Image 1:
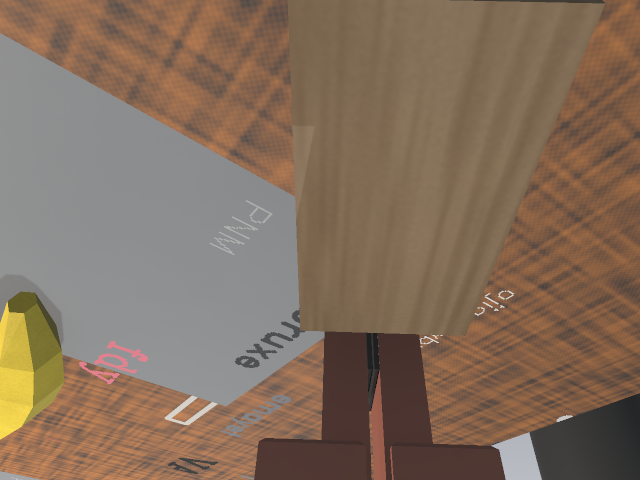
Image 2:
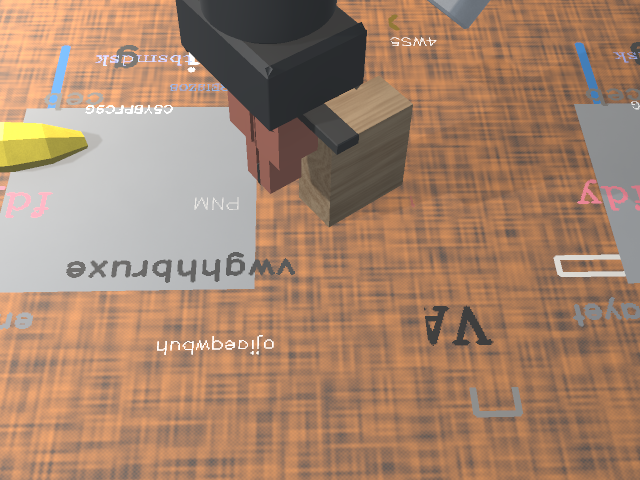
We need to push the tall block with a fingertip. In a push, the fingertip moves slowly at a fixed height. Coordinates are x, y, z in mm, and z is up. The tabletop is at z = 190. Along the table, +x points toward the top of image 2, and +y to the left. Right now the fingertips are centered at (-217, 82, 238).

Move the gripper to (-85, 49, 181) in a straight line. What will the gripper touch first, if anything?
The tall block
